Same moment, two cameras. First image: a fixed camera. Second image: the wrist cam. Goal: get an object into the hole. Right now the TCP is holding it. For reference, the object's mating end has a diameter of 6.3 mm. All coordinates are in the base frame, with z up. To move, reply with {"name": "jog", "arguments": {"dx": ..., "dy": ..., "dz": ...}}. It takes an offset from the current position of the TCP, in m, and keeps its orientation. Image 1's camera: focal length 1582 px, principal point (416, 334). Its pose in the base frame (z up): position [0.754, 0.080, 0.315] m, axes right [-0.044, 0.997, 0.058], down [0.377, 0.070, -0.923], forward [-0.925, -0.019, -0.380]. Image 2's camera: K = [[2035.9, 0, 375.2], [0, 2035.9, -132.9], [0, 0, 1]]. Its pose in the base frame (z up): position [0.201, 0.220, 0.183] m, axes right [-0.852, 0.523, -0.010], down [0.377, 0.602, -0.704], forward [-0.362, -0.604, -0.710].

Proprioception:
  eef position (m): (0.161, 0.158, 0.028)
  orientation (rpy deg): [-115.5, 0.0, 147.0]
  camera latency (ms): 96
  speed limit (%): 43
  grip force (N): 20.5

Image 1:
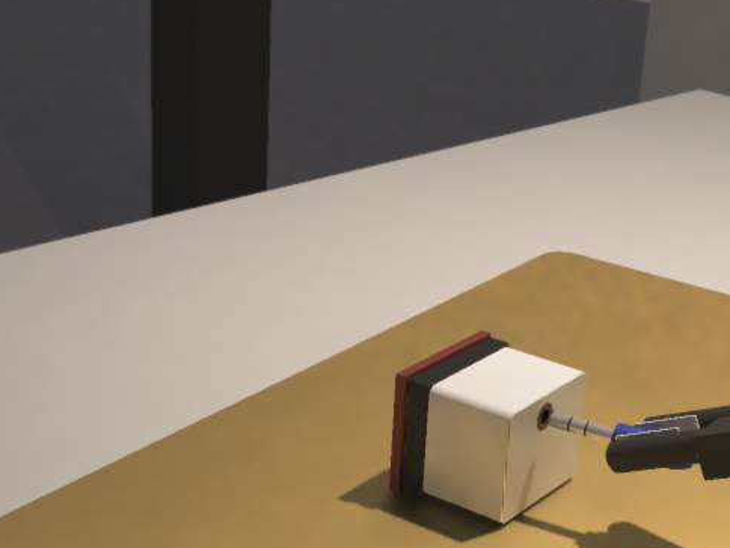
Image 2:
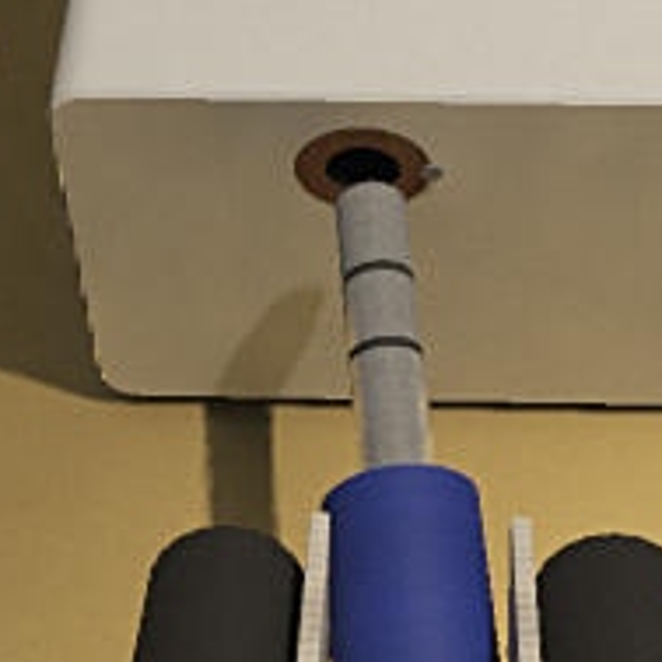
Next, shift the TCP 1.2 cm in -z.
{"name": "jog", "arguments": {"dx": 0.000, "dy": 0.000, "dz": -0.012}}
